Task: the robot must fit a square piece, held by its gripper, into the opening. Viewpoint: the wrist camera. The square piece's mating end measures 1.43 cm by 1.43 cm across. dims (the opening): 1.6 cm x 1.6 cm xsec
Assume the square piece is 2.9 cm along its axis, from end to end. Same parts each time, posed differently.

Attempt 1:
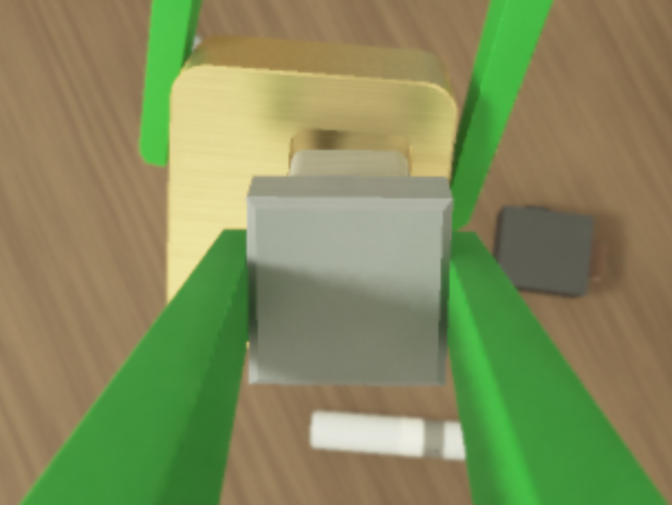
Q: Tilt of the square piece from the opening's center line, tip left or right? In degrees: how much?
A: 1° left
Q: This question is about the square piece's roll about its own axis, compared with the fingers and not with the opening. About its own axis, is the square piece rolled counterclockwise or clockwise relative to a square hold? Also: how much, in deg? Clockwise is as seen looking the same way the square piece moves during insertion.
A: 0°
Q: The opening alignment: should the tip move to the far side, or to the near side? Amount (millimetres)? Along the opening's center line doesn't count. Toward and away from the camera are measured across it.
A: 0.8 mm to the far side
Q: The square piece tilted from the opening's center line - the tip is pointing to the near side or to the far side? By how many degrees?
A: 5° to the far side
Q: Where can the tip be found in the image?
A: (349, 205)
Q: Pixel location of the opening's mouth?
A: (348, 189)
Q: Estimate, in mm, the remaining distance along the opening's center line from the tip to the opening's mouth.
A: 7.3 mm

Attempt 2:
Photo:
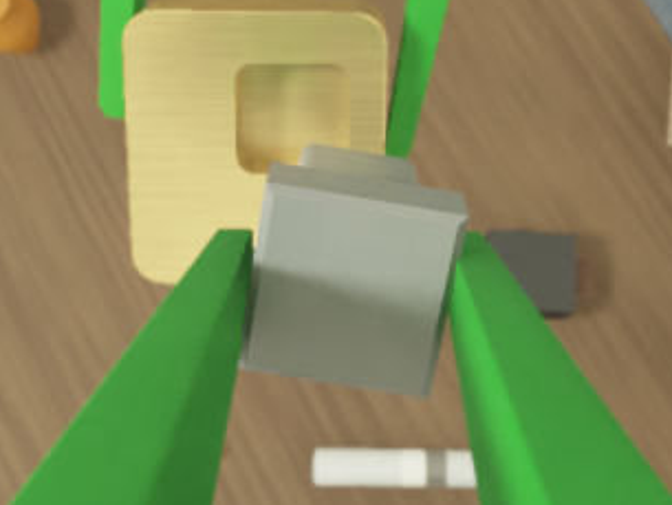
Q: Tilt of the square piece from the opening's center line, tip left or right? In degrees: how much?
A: 0°
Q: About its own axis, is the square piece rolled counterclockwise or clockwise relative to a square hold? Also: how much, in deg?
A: 9° clockwise
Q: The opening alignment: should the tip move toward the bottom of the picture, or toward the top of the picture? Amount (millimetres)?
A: 6.1 mm up
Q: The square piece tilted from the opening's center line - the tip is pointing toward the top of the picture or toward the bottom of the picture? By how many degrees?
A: 0°
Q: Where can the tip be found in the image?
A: (350, 205)
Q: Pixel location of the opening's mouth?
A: (292, 119)
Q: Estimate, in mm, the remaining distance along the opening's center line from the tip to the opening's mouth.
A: Can't tell exactly when looking along the axis: roughly 8 to 25 mm. A look from the side would settle it.

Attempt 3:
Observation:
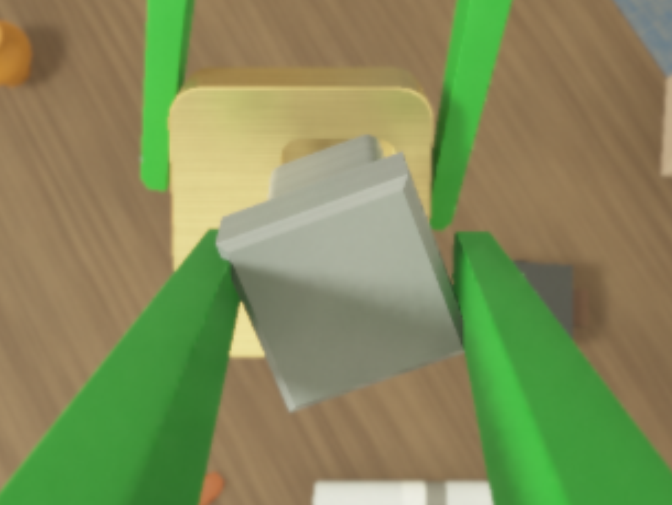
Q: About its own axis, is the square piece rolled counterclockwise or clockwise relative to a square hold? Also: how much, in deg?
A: 21° counterclockwise
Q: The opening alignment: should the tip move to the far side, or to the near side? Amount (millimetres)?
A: 4.4 mm to the far side
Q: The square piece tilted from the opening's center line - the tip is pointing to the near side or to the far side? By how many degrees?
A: 2° to the near side
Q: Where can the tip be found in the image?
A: (341, 202)
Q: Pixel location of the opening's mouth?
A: (338, 194)
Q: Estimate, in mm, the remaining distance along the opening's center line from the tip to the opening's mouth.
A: 18.0 mm

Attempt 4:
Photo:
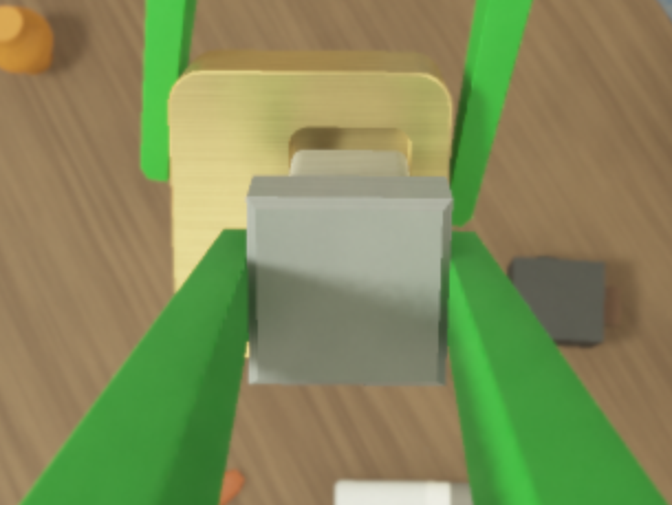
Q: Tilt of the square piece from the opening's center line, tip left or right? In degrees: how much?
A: 0°
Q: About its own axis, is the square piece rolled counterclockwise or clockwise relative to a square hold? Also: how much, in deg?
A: 0°
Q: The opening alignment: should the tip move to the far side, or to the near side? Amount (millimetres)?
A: 0.0 mm
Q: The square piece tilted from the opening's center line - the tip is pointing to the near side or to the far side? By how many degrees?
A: 0°
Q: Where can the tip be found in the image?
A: (349, 205)
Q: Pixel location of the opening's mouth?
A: (349, 186)
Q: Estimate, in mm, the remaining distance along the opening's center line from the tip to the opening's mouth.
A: 8.3 mm
